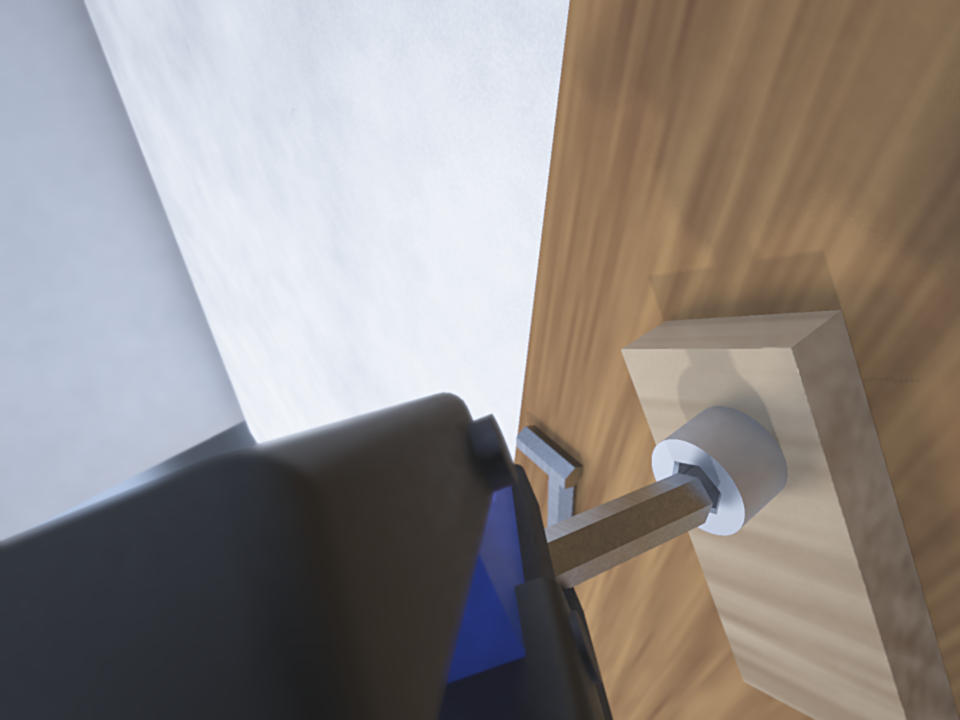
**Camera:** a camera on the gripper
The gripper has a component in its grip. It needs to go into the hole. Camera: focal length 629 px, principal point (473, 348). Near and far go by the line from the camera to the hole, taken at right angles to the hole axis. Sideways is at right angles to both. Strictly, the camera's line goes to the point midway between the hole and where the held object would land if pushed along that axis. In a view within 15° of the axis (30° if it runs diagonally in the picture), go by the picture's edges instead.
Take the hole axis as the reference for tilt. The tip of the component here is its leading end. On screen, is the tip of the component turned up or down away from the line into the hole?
down
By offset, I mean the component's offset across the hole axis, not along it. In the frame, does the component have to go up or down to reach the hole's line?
It has to go up in the frame.
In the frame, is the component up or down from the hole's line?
It's down from the line in the frame.
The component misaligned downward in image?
Yes
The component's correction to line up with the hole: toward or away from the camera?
Away
